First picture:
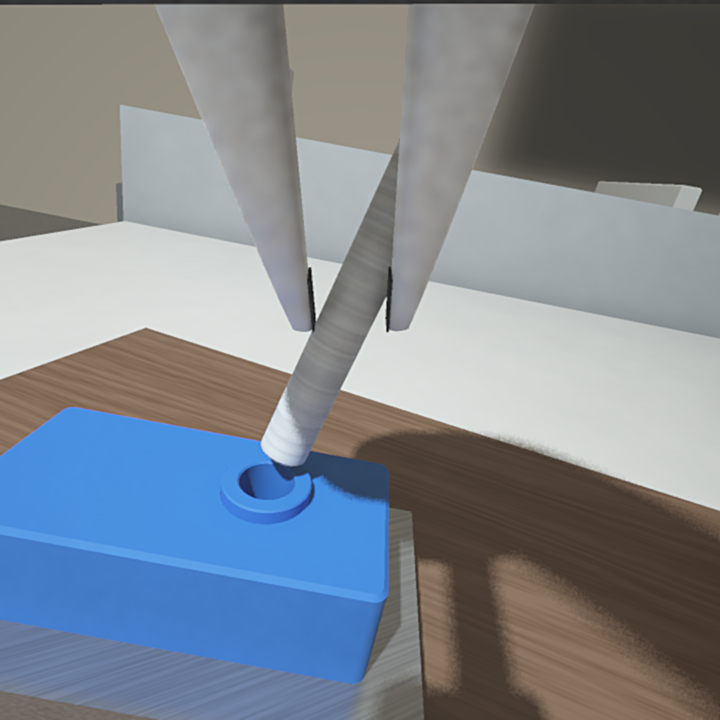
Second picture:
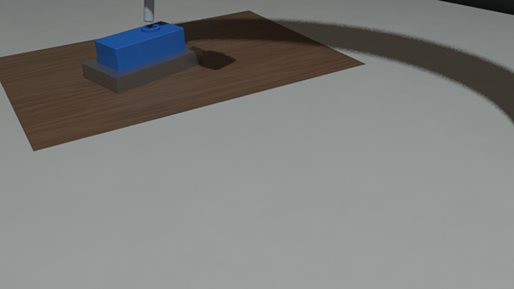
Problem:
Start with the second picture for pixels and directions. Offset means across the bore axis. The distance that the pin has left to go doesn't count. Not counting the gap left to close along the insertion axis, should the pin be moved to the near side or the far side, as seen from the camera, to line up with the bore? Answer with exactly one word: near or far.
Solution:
near

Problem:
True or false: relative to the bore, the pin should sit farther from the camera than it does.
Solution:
False

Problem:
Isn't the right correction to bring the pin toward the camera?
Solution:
Yes

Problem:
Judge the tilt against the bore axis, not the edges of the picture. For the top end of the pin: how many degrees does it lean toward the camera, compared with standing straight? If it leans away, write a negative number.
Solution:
-15°

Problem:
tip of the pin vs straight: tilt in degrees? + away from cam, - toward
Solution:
-15°

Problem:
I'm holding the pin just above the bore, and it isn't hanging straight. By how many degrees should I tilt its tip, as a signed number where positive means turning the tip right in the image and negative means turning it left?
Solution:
8°

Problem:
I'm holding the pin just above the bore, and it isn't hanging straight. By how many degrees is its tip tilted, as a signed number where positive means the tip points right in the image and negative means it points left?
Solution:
-8°

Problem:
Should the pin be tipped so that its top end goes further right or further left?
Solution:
left

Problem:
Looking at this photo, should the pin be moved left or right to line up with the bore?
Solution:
It should be moved right.

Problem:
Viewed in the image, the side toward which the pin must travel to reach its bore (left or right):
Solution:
Right

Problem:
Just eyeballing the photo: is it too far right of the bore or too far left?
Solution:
It's too far left.
